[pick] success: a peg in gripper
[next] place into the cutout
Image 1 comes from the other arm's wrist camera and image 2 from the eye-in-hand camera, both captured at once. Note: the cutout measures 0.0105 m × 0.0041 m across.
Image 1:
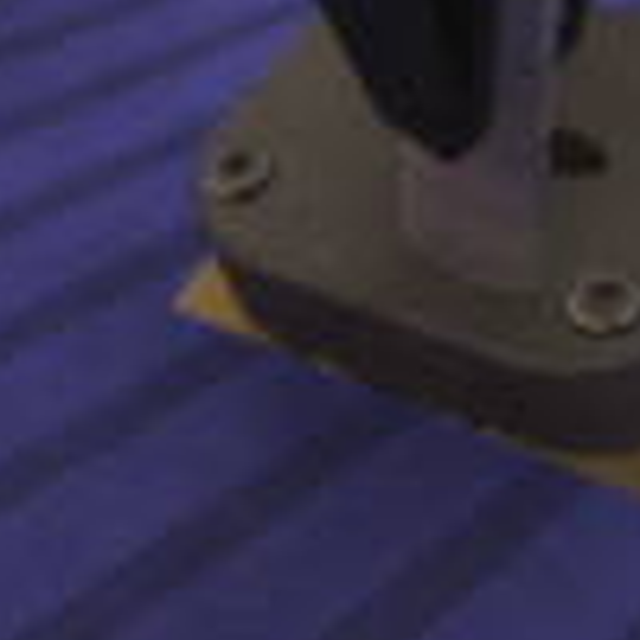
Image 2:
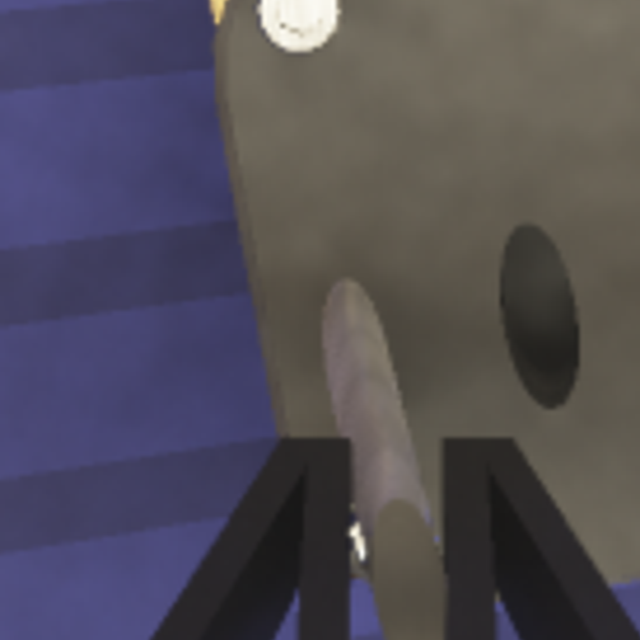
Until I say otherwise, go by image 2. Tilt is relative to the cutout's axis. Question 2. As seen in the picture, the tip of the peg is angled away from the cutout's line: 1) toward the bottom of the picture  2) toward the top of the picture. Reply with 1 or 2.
2

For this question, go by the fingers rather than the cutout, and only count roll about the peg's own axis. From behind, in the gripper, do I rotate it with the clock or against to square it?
with

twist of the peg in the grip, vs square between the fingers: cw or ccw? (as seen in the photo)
ccw

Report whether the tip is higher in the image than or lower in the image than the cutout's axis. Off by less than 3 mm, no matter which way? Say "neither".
neither

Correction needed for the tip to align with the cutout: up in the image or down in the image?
up
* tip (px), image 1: (468, 251)
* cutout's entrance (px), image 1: (541, 146)
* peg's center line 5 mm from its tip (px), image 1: (470, 200)
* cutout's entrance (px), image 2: (539, 317)
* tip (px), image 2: (357, 362)
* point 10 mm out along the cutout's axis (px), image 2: (541, 361)
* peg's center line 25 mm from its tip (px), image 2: (408, 584)
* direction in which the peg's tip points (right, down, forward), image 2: [-0.11, -0.45, 0.88]
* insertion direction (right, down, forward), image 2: [0.04, -0.29, 0.96]
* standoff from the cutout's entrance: 1.2 mm
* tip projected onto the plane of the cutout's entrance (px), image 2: (358, 356)
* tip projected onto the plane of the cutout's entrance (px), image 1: (472, 263)

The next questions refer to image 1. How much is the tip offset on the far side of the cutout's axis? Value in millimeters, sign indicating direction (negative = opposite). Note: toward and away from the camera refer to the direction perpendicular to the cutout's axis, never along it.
-7.9
